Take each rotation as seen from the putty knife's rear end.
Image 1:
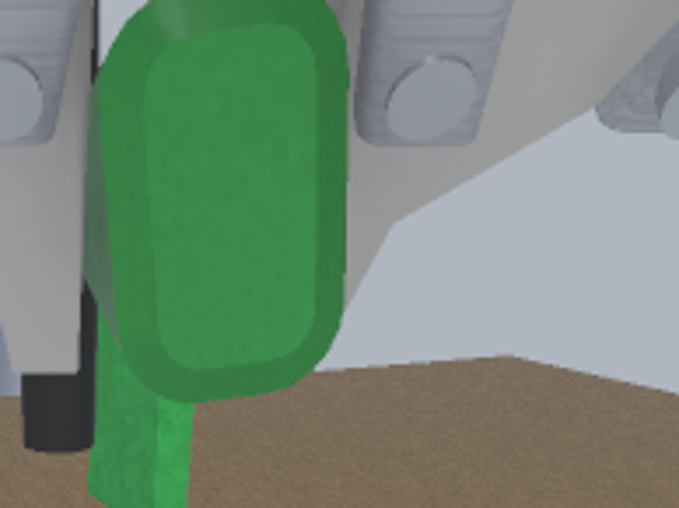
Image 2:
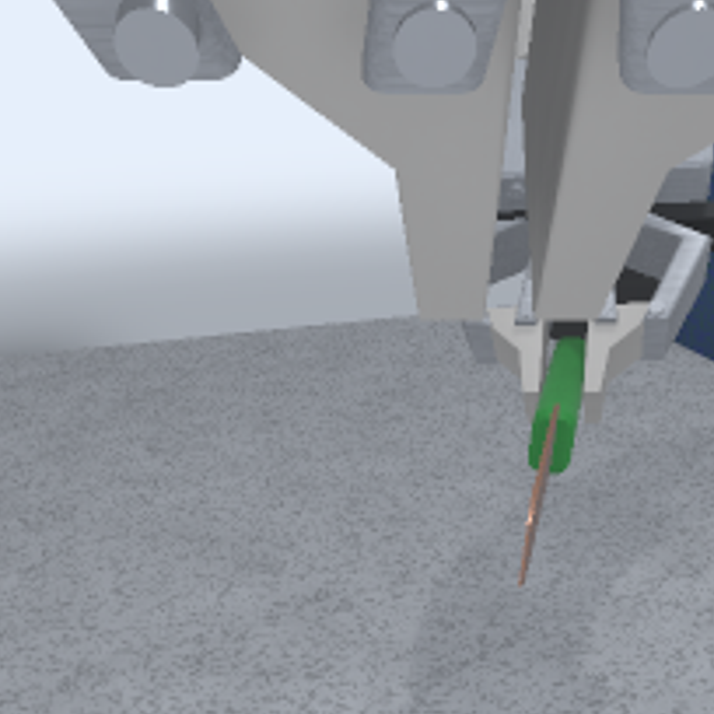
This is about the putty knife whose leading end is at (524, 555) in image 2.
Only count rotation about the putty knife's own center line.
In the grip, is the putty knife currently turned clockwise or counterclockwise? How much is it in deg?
7.4° counterclockwise
